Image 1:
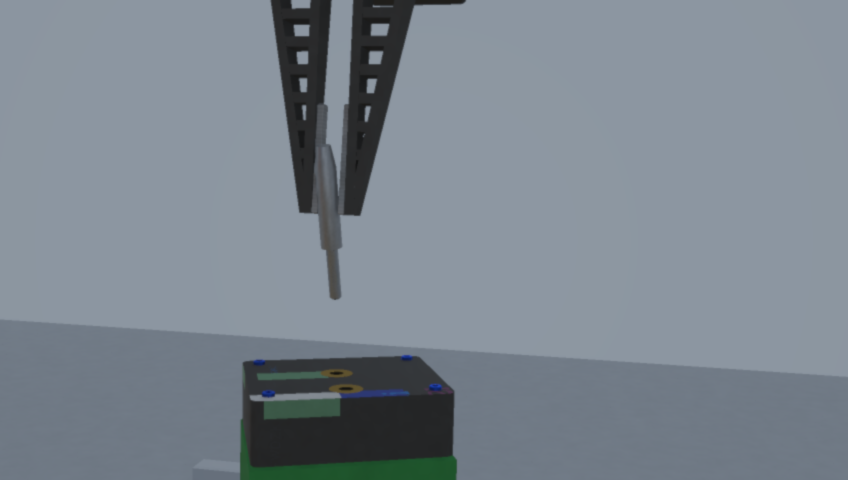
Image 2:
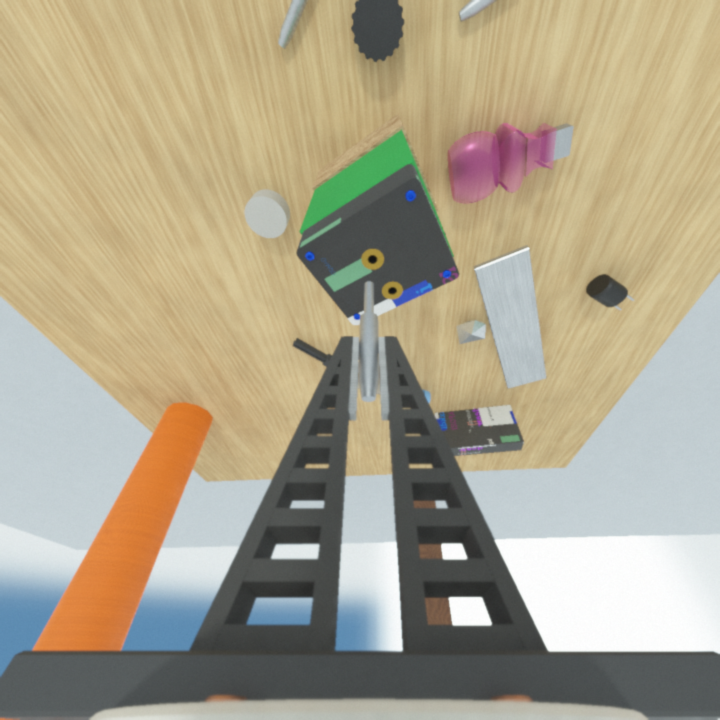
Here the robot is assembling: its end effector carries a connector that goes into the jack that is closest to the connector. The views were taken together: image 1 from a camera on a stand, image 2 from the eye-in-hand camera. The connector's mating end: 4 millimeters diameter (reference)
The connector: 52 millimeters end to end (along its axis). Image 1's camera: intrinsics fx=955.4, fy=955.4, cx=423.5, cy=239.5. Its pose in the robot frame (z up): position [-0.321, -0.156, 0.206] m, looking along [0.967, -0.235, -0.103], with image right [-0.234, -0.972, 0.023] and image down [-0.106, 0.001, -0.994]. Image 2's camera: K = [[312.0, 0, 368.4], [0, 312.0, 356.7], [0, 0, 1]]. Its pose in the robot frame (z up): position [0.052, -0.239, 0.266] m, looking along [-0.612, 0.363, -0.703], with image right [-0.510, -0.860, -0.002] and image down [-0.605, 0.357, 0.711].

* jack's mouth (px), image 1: [336, 373]
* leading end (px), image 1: [335, 298]
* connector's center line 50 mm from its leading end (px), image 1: [324, 151]
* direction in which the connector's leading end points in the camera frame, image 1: [0.05, 0.95, 0.31]
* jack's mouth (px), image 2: [372, 259]
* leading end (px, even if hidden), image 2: [369, 283]
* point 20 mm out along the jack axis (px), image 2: [372, 282]
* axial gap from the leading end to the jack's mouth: 24.8 mm
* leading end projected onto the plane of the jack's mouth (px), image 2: [369, 255]
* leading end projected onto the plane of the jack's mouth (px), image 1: [334, 371]

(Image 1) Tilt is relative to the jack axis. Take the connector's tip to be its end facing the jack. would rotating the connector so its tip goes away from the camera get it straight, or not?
no

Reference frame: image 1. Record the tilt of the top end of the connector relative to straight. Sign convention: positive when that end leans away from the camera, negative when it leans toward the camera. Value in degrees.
-12°

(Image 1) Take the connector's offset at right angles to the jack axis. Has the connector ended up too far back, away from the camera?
Yes

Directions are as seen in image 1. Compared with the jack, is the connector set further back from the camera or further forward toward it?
Further back

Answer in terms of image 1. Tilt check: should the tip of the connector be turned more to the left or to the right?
left

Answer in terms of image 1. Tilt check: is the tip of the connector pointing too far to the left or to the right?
right
